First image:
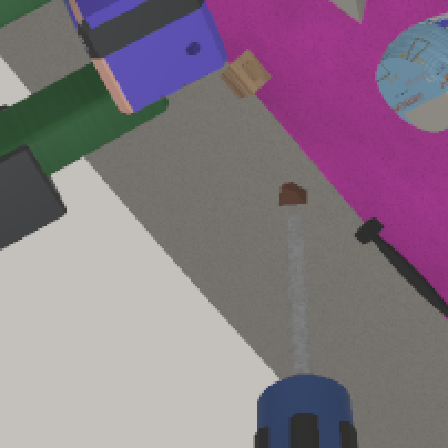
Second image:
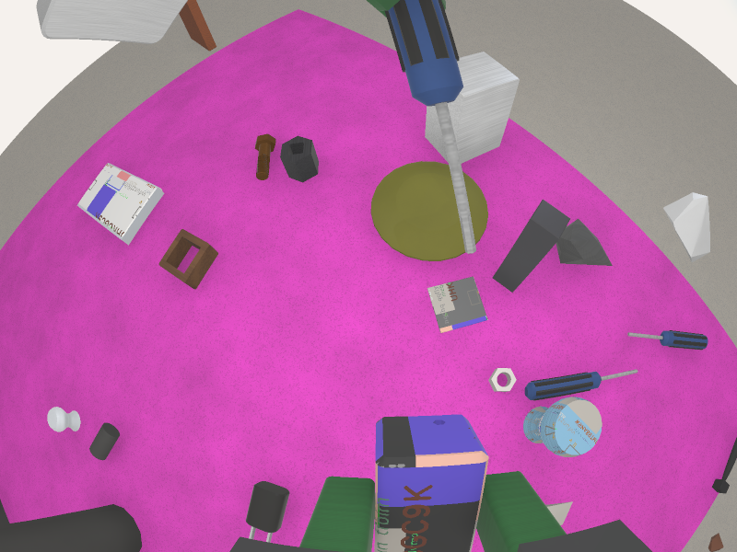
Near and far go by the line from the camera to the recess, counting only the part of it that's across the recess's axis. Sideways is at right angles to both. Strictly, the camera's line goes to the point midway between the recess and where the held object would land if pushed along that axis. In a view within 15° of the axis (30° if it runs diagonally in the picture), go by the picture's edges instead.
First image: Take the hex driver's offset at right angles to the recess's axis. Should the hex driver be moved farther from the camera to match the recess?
No
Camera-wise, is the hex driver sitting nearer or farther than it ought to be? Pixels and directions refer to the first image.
farther
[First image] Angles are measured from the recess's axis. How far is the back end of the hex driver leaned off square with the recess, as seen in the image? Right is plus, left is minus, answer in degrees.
-17°
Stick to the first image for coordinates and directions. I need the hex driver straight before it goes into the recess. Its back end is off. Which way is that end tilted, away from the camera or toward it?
Toward the camera.
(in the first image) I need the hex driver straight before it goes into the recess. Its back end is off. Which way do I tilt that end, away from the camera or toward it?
Away from the camera.
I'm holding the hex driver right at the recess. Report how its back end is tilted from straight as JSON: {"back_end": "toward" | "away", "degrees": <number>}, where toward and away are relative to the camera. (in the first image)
{"back_end": "toward", "degrees": 16}
